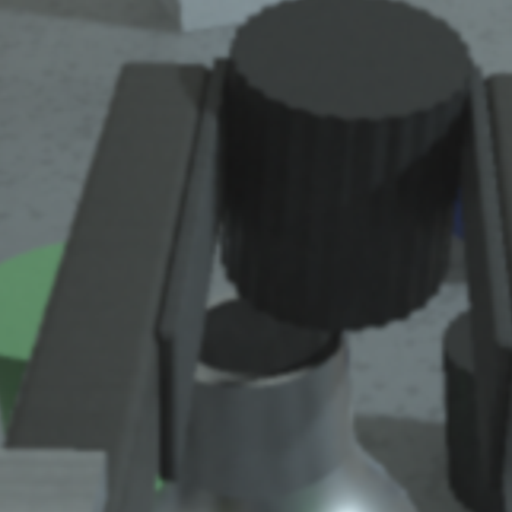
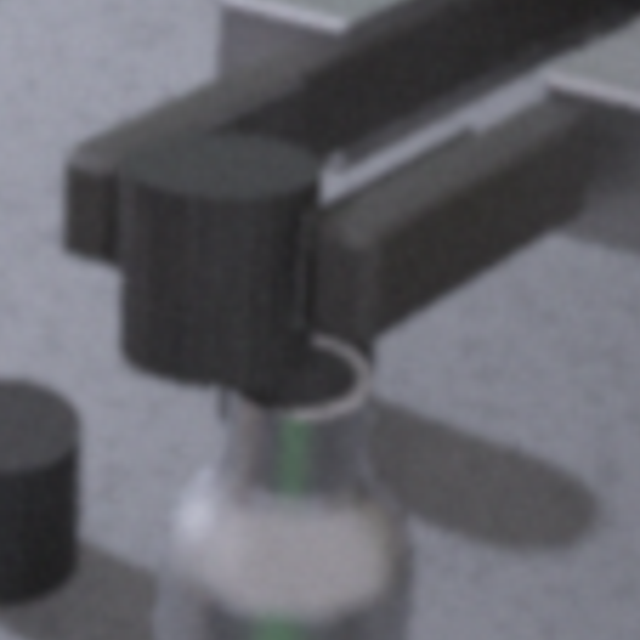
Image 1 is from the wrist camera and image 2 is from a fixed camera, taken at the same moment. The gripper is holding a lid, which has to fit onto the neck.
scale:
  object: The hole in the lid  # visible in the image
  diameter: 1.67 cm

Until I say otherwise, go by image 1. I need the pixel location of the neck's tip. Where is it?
(257,331)
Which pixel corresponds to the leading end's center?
(335,253)
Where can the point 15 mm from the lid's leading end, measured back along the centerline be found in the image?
(347,109)
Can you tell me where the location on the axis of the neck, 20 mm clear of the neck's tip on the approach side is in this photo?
(242,111)
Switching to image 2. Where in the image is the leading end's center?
(216,353)
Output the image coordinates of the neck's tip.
(300,374)
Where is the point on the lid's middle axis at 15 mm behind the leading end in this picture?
(221,218)
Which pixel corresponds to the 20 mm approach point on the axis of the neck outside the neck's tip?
(311,213)
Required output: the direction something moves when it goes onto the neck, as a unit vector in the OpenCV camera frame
[-0.03, 0.83, 0.55]
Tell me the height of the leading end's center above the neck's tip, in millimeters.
3.4
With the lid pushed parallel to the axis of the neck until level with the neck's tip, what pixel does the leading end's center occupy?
(215,380)
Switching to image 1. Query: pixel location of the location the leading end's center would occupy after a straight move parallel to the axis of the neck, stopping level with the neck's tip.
(337,289)
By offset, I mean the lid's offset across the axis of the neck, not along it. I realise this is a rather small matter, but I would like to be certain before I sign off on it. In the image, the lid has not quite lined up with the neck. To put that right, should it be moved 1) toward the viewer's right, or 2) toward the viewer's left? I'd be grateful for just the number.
2
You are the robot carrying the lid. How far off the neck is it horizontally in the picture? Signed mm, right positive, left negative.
+7.1 mm
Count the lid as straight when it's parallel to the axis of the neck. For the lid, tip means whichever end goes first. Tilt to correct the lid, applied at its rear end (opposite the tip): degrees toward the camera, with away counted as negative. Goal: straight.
-10°
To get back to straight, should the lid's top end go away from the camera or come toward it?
Away
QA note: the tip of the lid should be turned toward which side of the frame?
Right
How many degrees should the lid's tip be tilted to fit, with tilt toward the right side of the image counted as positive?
6°
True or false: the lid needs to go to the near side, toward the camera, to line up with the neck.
True
